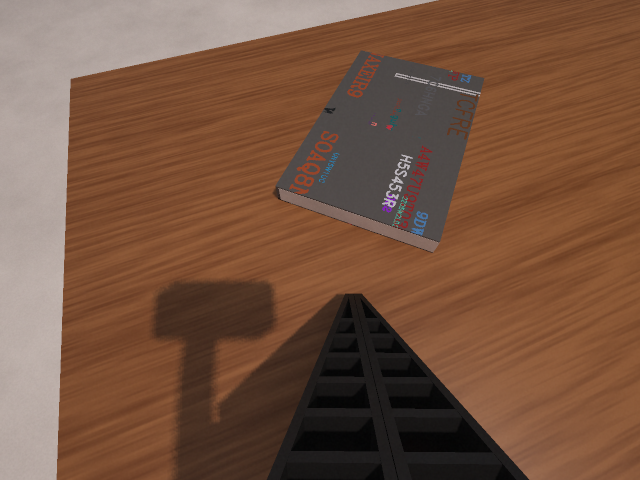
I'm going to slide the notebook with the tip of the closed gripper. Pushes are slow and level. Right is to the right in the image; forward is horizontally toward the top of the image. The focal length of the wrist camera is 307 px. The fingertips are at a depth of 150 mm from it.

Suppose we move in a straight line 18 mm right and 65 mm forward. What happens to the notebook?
It slides along with almost no turn.
